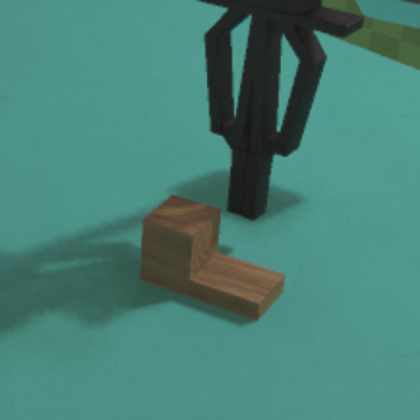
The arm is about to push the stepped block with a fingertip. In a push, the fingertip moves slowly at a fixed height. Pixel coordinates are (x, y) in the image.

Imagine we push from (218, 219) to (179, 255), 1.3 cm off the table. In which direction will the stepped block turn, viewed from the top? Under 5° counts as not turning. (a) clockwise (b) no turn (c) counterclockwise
c
